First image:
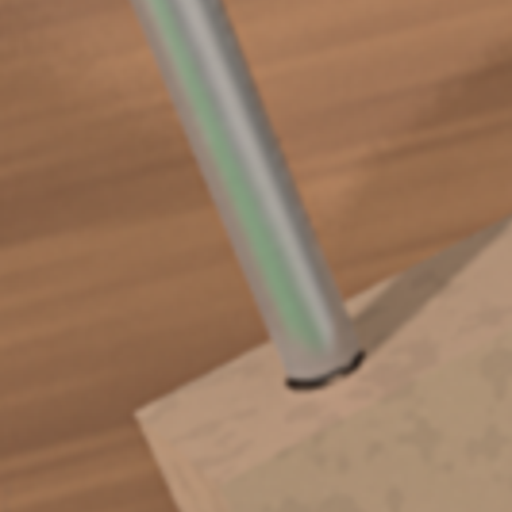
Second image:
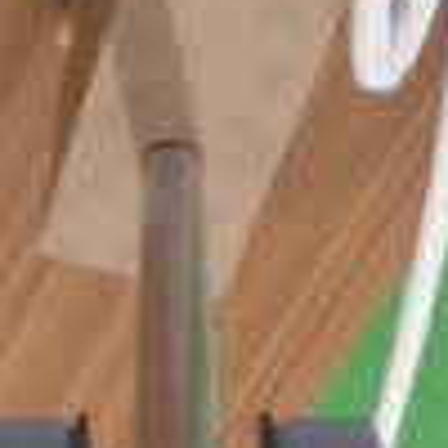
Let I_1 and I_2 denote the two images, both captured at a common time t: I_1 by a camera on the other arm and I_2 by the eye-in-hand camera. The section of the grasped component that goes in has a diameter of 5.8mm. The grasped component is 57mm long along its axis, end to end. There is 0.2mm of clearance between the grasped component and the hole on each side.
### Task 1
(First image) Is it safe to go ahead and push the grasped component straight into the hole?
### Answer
Yes. It's lined up and straight, so push it straight in.
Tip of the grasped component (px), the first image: [326, 367]
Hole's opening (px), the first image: [325, 369]
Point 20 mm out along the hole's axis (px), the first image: [224, 122]
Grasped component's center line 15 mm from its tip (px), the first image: [251, 184]
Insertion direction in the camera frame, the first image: [0.34, 0.79, 0.50]
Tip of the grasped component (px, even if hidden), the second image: [173, 169]
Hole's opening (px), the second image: [172, 169]
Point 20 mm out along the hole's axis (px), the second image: [171, 294]
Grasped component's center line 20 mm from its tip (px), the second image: [173, 294]
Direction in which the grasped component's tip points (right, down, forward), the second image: [0.00, -0.62, 0.78]
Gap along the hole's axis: 0.2 mm
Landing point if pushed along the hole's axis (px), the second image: [173, 168]
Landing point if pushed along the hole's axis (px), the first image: [327, 368]
